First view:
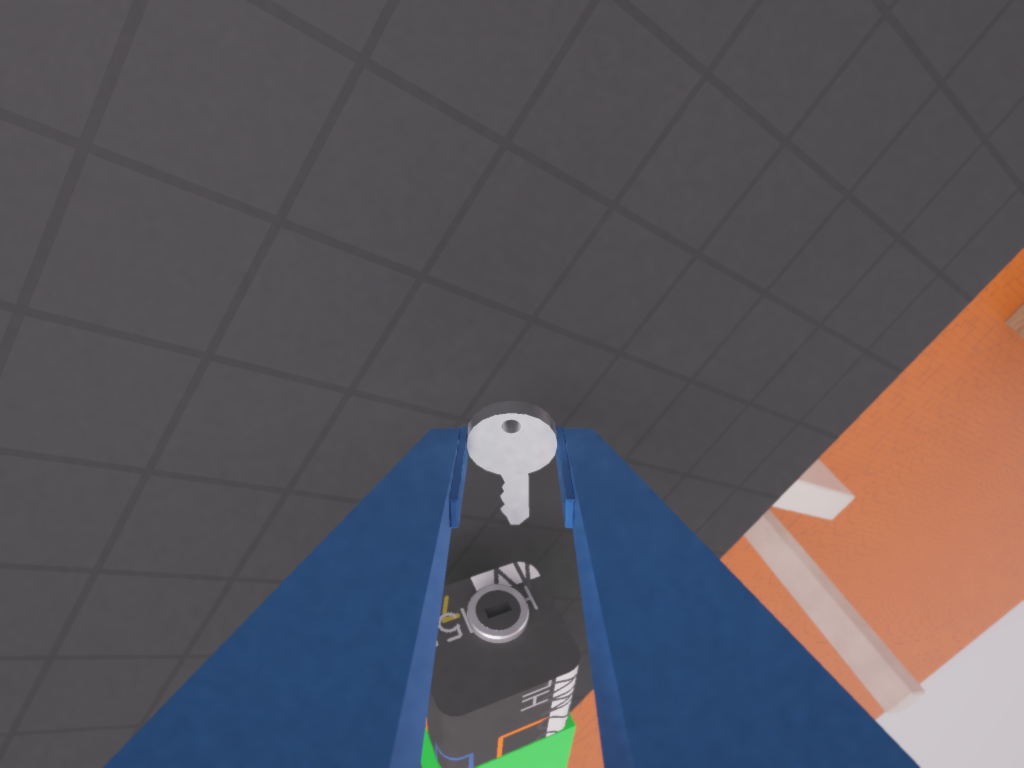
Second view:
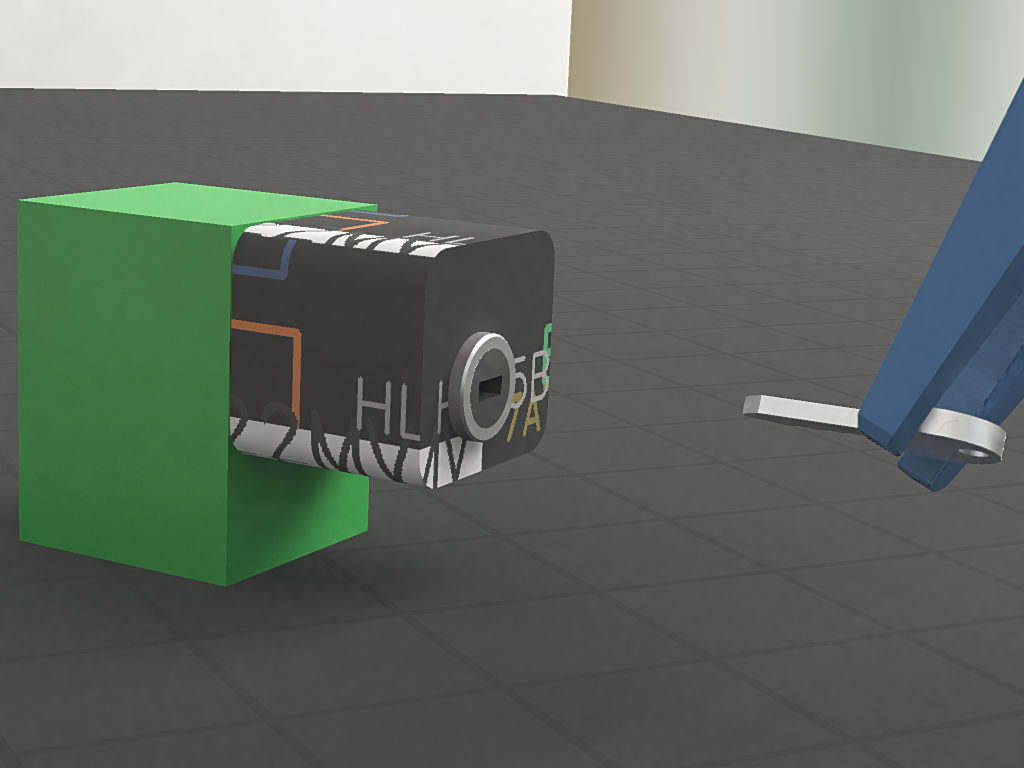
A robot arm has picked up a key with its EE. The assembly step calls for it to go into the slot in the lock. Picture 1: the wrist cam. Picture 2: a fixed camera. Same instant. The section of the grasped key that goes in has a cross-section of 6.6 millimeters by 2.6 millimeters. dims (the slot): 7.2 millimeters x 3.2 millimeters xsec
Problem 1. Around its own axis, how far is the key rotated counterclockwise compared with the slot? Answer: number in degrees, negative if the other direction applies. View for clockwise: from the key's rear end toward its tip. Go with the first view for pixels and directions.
-23

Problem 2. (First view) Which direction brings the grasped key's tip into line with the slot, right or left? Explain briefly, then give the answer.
Tip at (514, 520), slot at (498, 609)
Gap along the axis ≈ 43.4 mm
Pushed straight in, it lands at (507, 619)
Its miss has a component of 9.5 px right
Scale that way ≈ 3.61 px/mm
Offset = 9.5 / 3.61 = 2.6 mm
So: left

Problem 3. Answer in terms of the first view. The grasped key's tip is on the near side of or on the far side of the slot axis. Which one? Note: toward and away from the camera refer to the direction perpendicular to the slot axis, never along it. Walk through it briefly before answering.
The first view: tip at (514, 520), slot at (498, 609)
The second view: tip at (745, 406), slot at (490, 388)
Let g be the gap along the axis, d the offset away from the first view's camera, and s the offset to the right in the first view
s ≈ 2.6 mm
In the first view it looks 20.6 mm out along the axis: 0.53 g + 0.85 d - 0.01 s = 20.6
In the second view it looks 37.1 mm out along the axis: 0.88 g - 0.11 d - 0.47 s = 37.1
Solving: g = 43.2 mm, d = -2.7 mm
So: near side

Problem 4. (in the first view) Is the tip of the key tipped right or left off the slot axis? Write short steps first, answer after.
Tip at (514, 520)
30 mm back along its center line: (511, 432)
If it were straight, that would be at (522, 430)
The difference has a component of 10.2 px left
At about 4.74 px/mm, that's 10.2 / 4.74 = 2.2 mm
Its rear end leans asin(2.2 / 30) = 4° that way, so its tip points right
So: right

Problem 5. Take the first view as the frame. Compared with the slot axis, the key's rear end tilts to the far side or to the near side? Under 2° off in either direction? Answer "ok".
ok
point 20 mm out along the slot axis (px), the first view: (500, 567)
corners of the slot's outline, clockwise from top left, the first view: (484, 609), (507, 600), (512, 610), (488, 618)
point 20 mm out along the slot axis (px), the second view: (604, 406)
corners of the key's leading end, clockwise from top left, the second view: (745, 395), (749, 399), (745, 416), (742, 413)
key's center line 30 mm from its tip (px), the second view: (950, 436)
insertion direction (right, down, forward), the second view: [-0.87, -0.13, 0.47]
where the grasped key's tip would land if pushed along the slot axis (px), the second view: (487, 367)
